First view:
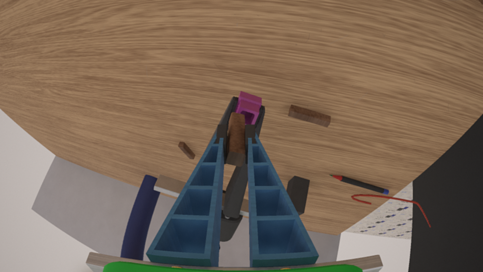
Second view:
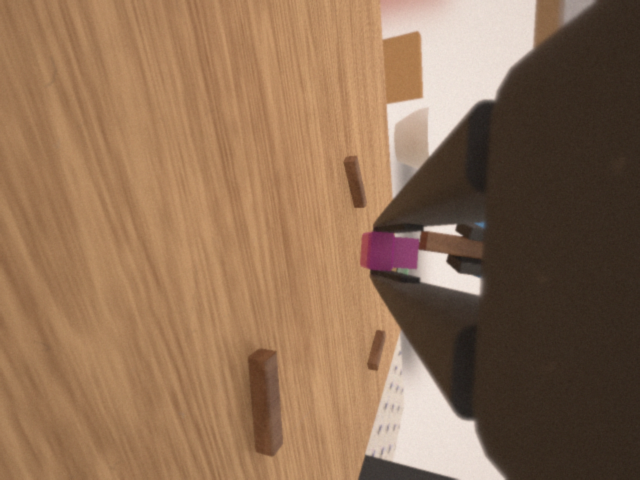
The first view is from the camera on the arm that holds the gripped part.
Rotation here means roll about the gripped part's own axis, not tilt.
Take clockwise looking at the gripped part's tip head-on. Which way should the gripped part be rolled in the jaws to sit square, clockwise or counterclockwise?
clockwise

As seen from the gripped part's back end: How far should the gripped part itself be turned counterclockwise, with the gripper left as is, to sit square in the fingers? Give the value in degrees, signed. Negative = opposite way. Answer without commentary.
+15.9

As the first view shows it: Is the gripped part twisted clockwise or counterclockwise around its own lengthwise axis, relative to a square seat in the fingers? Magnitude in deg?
clockwise, 15.9 degrees

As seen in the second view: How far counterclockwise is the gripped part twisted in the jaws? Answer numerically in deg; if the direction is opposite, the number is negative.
+15.9
